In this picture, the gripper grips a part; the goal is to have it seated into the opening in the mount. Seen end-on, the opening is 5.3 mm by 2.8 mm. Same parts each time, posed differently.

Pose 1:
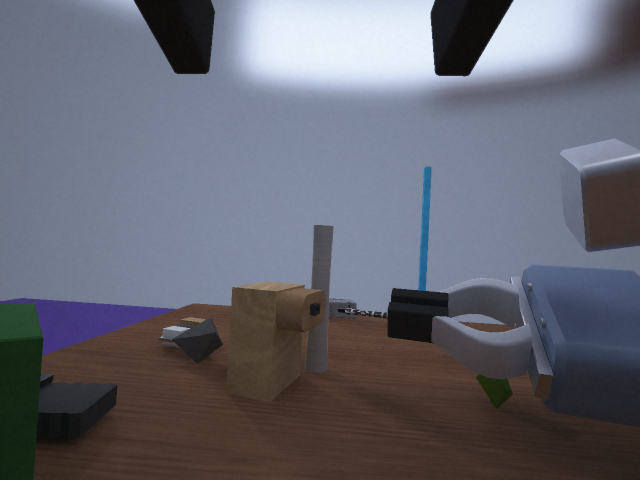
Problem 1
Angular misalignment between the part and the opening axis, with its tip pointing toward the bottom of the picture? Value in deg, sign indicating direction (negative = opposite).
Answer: 0
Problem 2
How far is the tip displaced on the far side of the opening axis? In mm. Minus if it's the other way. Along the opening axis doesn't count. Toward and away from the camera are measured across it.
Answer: +7.8
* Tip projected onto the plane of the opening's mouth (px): [321, 308]
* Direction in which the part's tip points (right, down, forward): [-0.95, -0.05, 0.31]
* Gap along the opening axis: 11.9 mm

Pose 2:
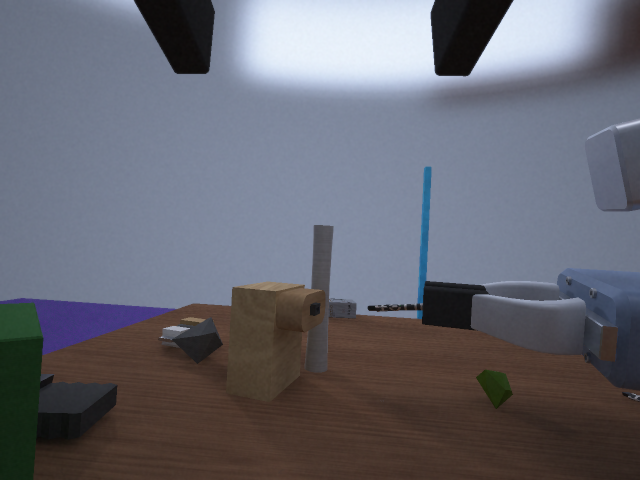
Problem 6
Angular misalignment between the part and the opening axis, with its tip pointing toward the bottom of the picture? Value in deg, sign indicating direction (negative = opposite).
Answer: +8
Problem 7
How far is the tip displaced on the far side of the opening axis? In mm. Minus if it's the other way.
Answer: +0.1
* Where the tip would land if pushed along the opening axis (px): [318, 303]
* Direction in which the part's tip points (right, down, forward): [-0.95, 0.09, 0.31]
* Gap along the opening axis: 32.3 mm

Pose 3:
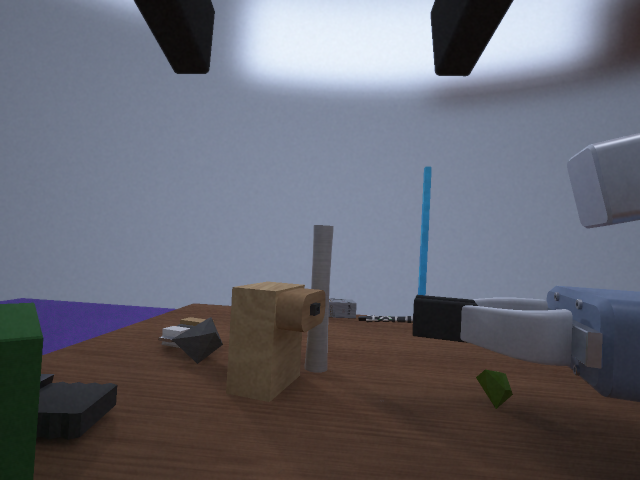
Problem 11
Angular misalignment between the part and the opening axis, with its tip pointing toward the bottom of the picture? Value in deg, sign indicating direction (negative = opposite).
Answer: +5
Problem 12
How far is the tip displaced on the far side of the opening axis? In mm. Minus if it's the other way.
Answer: -0.7
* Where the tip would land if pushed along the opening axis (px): [317, 313]
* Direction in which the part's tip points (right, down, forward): [-0.96, 0.04, 0.27]
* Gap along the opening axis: 27.1 mm

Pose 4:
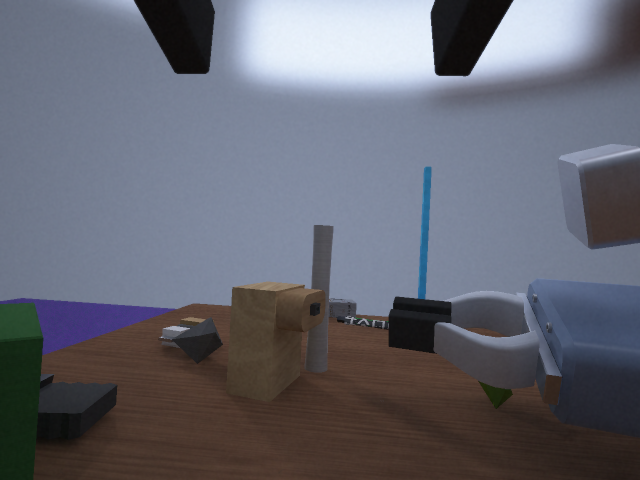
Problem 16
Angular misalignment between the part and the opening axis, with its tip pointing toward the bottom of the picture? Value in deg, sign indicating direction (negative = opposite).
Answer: 0
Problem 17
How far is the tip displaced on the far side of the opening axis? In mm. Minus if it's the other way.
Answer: -0.4
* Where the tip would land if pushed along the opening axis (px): [316, 316]
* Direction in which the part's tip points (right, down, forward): [-0.97, -0.07, 0.24]
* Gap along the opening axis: 13.6 mm

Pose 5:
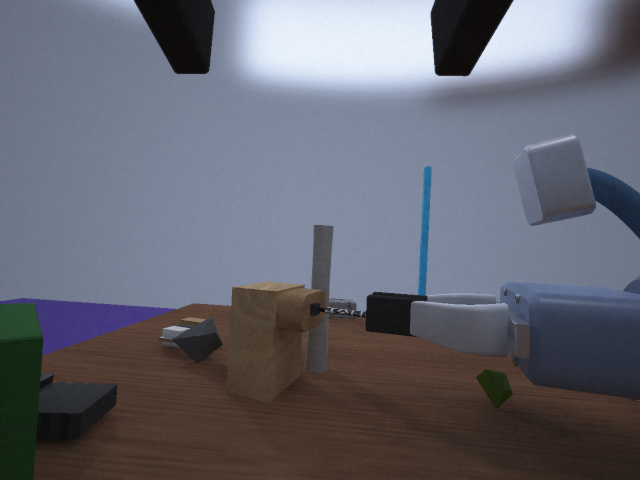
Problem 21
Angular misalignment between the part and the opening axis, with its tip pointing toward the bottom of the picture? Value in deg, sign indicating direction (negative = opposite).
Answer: 0
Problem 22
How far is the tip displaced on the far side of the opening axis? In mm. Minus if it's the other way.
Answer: +3.1
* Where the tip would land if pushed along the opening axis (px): [319, 309]
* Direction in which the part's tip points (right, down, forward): [-0.93, -0.04, 0.36]
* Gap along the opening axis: 0.3 mm

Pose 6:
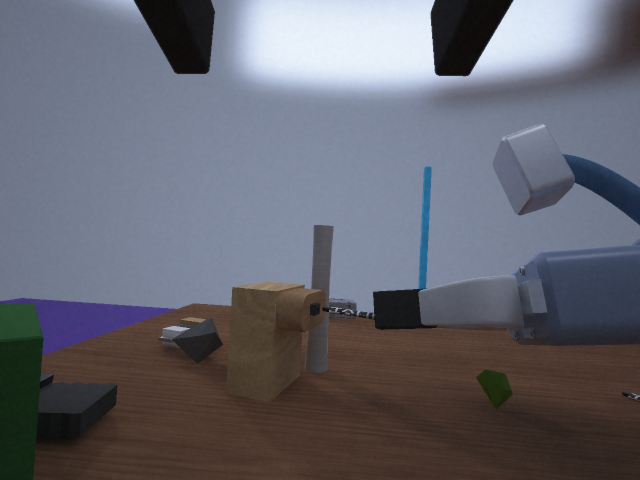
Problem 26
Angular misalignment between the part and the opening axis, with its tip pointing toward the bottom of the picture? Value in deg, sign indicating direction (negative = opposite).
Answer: -2
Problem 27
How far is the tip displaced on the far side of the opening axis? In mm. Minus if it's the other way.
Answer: -5.3
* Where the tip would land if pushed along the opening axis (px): [315, 308]
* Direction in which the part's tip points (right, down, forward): [-0.95, -0.08, 0.31]
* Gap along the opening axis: 5.0 mm

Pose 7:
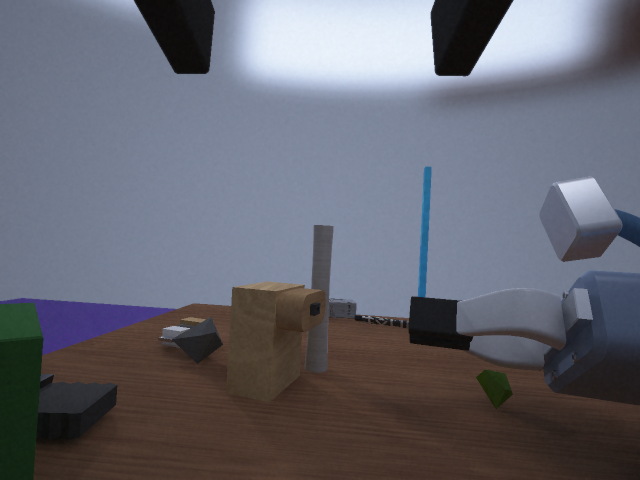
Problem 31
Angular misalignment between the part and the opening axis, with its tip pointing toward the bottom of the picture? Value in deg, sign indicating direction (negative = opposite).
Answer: -1
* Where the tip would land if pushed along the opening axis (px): [317, 313]
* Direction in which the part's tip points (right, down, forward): [-0.95, -0.06, 0.31]
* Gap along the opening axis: 24.5 mm

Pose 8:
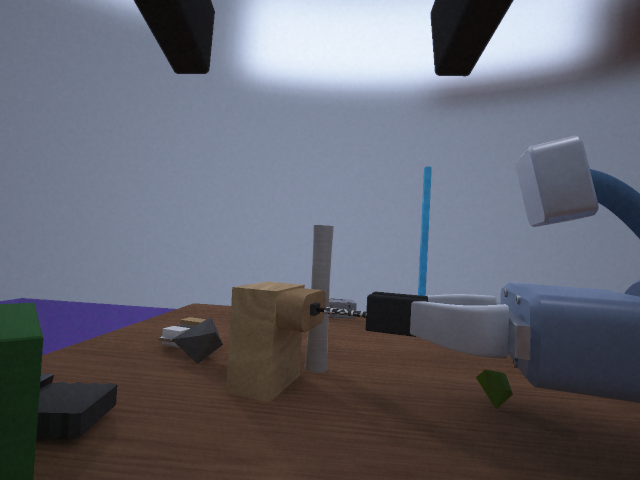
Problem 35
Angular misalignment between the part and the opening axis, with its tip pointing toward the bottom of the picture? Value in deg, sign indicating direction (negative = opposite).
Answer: 0
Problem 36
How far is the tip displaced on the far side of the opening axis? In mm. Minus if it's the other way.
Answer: 0.0
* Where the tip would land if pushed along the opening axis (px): [317, 309]
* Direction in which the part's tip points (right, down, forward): [-0.95, -0.04, 0.31]
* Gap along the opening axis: 0.4 mm
